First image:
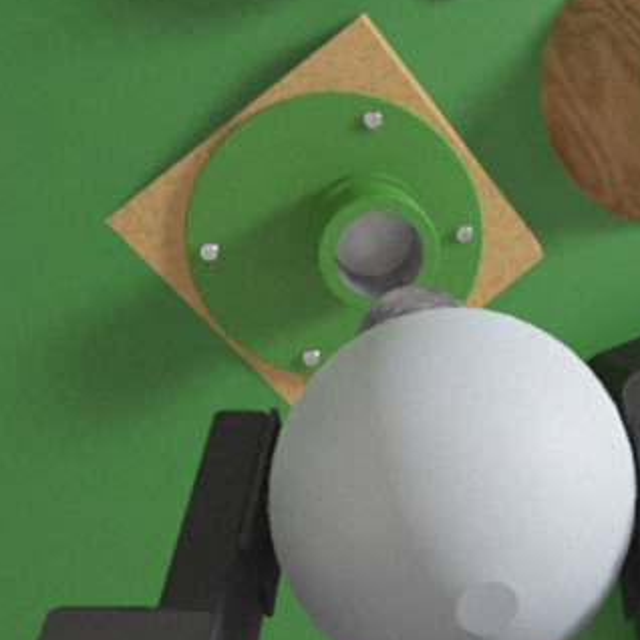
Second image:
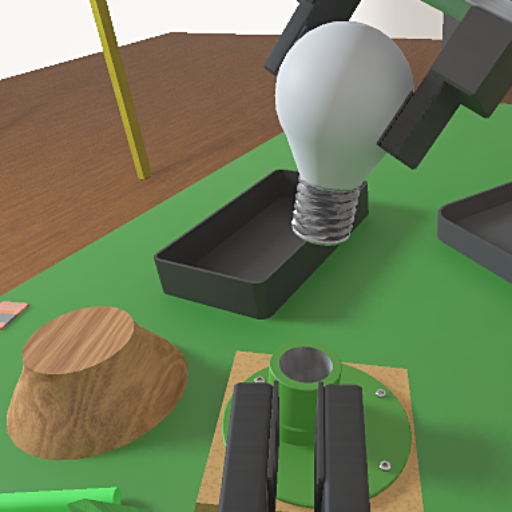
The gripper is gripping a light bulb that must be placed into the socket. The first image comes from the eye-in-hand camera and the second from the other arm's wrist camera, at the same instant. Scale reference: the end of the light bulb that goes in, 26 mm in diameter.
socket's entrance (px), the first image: (379, 255)
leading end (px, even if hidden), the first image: (415, 339)
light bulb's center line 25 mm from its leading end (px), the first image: (428, 390)
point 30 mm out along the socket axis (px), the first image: (391, 282)
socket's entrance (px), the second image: (305, 364)
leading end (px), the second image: (321, 231)
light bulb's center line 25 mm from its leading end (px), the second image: (330, 177)
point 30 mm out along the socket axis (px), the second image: (311, 316)
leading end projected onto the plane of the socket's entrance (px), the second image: (305, 364)
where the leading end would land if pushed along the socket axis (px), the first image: (379, 254)
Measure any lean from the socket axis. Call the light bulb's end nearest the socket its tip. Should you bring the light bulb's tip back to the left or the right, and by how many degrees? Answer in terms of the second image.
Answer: The right, 3°
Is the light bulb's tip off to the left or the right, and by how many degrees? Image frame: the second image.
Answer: The left, 3°
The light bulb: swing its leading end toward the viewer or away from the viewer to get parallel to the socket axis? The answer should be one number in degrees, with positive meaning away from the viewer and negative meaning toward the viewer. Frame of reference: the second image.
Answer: 0
